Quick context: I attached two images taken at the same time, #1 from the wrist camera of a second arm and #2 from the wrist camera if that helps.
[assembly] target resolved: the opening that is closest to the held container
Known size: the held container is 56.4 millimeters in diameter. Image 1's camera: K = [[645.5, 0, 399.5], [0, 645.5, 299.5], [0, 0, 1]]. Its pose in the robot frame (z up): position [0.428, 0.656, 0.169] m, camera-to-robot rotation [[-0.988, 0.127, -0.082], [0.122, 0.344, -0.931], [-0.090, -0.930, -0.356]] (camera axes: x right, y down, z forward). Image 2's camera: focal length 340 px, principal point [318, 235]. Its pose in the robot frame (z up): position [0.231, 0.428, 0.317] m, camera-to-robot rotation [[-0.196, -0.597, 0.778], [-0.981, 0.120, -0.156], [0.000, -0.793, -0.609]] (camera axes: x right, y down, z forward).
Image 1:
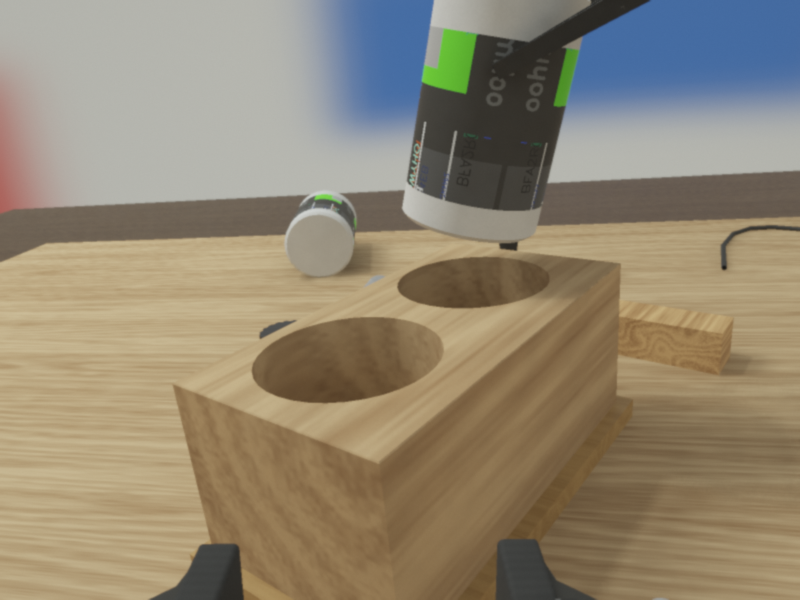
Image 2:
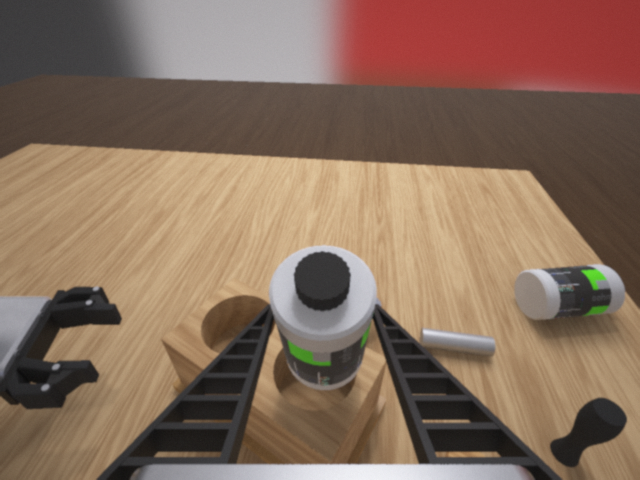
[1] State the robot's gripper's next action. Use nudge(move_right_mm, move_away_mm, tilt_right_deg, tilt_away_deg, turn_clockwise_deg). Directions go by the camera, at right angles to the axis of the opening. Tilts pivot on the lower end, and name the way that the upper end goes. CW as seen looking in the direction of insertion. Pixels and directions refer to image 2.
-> nudge(-7.2, -0.5, 1, 14, 0)
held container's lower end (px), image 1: [468, 221]
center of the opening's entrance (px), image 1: [472, 279]
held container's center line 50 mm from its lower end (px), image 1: [492, 99]
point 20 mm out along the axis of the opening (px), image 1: [469, 234]
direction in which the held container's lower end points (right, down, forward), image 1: [-0.15, 0.91, 0.39]
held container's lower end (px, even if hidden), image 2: [324, 349]
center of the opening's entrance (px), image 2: [314, 368]
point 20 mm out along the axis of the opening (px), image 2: [314, 353]
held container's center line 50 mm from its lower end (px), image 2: [323, 320]
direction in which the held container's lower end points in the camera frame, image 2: [0.03, 0.63, 0.78]
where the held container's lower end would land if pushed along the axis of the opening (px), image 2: [324, 367]
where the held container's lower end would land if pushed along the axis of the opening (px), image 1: [470, 274]
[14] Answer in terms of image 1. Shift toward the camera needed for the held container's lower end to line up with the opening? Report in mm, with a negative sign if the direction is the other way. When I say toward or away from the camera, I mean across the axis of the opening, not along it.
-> 7.2
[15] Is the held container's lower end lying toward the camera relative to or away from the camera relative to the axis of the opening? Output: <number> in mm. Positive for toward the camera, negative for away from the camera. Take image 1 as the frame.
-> -7.2
